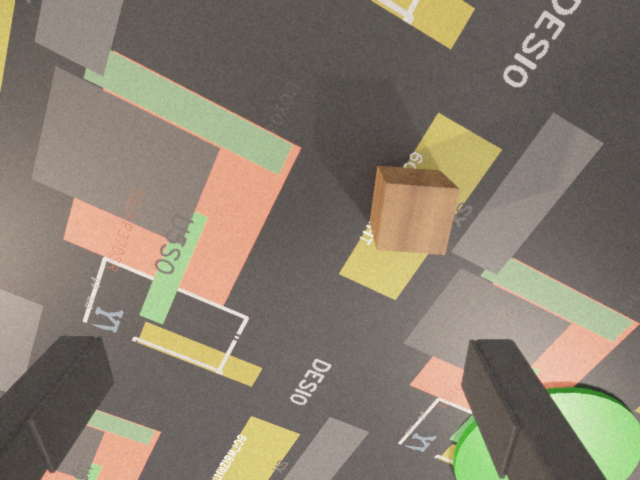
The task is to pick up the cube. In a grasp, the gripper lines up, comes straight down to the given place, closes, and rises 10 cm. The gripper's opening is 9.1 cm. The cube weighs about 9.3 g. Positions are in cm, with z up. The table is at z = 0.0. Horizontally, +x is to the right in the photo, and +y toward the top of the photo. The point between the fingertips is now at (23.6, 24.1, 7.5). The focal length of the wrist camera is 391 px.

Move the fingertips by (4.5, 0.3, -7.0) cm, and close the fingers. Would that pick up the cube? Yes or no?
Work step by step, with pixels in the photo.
Open fingertips: (300, 239) and (520, 240)
Their height above the table: 0.4 cm
Way in: clear.
The fingers overlap it by 2.0 cm from their tips.
Width at the pads: 2.4 cm
Once gripped, the pads press on it head-on.
Weight: about 9.3 g
Center of mass: (409, 208), 1.2 cm horizontally from the middle of where it's gripped
The pads can hold that.
Answer: Yes

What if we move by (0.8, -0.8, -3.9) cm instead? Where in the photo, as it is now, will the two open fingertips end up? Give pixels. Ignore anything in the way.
(192, 301) and (449, 303)

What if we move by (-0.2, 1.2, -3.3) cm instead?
(146, 258) and (430, 259)
